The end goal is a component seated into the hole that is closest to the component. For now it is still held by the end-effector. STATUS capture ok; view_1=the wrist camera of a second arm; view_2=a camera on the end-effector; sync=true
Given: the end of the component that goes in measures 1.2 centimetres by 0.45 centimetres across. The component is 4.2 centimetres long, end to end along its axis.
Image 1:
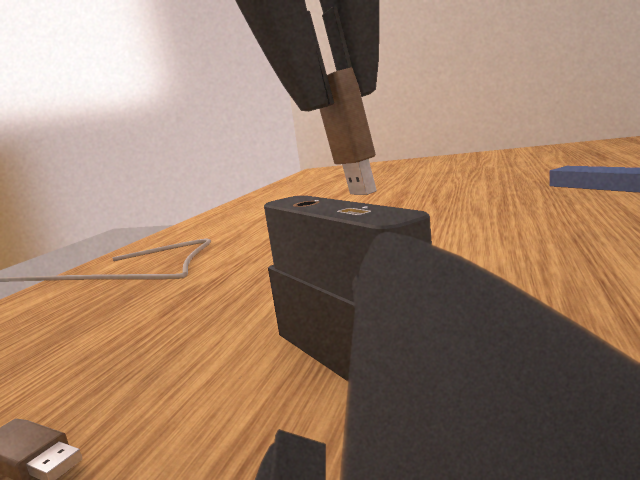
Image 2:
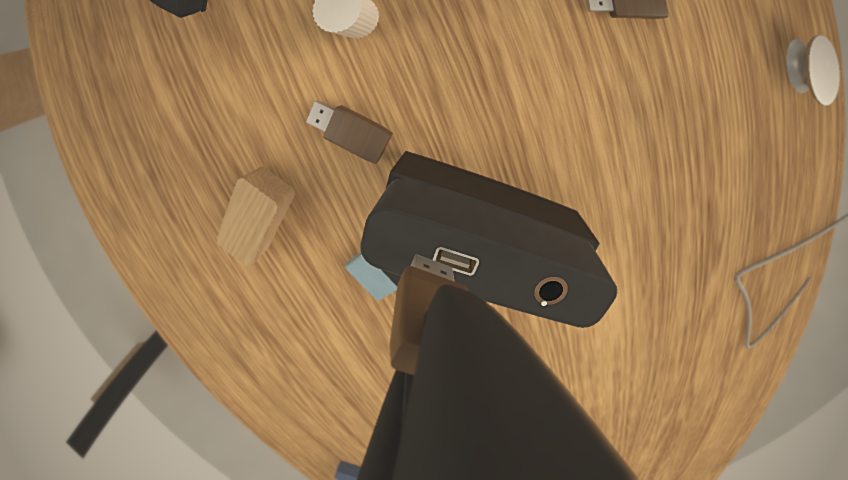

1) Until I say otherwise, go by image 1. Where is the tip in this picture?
[363, 193]
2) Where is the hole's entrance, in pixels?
[353, 211]
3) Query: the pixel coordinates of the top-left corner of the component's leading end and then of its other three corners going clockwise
[349, 194], [359, 191], [377, 191], [366, 195]
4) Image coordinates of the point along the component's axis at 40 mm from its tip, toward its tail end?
[333, 80]
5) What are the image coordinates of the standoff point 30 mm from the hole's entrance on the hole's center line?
[343, 130]
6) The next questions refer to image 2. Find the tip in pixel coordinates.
[431, 266]
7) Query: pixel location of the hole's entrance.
[455, 261]
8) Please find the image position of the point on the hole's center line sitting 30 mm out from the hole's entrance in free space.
[451, 324]
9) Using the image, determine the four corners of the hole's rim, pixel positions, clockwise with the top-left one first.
[439, 248], [477, 260], [471, 273], [434, 262]
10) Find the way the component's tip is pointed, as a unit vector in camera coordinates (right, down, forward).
[0.00, -0.40, 0.92]
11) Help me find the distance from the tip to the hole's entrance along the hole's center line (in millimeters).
8 mm
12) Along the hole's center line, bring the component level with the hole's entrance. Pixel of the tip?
[433, 254]
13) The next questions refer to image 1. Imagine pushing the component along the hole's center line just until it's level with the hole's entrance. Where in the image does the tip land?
[365, 213]
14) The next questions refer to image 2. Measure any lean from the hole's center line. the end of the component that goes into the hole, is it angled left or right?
left
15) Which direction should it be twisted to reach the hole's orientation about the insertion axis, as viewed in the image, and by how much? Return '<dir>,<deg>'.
counterclockwise,6
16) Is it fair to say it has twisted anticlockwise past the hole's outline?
No
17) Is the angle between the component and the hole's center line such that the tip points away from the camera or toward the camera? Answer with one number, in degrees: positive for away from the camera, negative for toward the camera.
5
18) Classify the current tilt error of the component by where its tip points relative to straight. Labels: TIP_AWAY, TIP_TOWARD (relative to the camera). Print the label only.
TIP_AWAY
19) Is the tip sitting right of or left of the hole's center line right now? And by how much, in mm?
Left, 7 mm
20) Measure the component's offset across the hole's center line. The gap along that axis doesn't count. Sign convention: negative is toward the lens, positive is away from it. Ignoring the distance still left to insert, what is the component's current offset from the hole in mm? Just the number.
-2
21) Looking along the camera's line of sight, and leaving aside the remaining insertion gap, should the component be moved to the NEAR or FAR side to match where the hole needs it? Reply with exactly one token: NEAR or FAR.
FAR
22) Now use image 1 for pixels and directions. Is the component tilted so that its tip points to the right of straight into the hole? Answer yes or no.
yes
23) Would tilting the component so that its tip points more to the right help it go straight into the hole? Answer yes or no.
no
